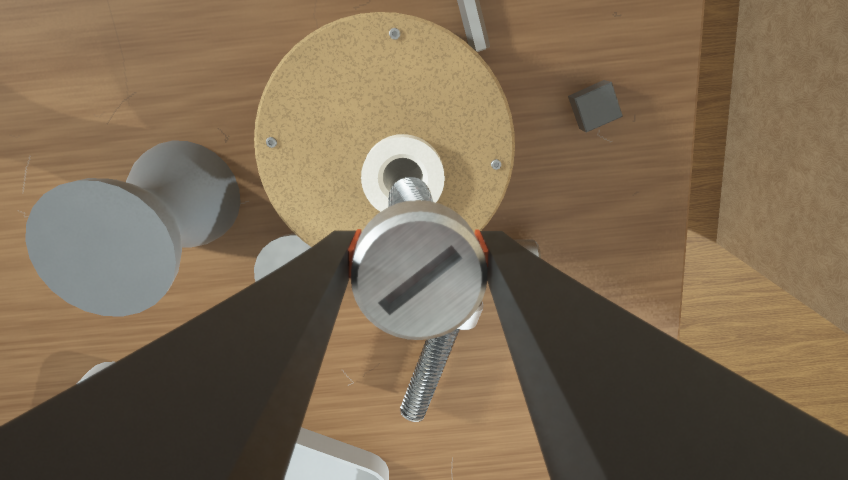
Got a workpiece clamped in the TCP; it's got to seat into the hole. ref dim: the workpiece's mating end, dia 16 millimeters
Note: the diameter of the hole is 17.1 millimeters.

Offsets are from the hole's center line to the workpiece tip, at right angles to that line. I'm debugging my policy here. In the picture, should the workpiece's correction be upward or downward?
Downward
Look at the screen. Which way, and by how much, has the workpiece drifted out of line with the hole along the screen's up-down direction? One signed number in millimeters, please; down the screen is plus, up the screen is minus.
-1.0 mm
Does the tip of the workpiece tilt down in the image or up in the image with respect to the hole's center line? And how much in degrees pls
down, 3 deg
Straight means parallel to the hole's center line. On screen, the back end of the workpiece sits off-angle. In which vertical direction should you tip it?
Down
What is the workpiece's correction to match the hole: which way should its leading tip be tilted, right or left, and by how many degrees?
Right, 2 degrees
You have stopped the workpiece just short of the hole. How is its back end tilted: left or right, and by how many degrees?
Right, 2°
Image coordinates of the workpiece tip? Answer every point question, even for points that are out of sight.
(410, 197)
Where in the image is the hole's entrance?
(402, 178)
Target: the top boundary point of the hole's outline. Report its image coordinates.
(402, 158)
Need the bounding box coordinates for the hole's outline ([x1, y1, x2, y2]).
[382, 158, 423, 198]
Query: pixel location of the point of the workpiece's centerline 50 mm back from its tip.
(414, 237)
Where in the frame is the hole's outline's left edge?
(382, 178)
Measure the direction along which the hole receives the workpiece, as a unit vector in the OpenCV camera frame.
[-0.01, -0.35, 0.94]
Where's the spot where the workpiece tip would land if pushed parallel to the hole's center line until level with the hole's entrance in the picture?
(411, 176)
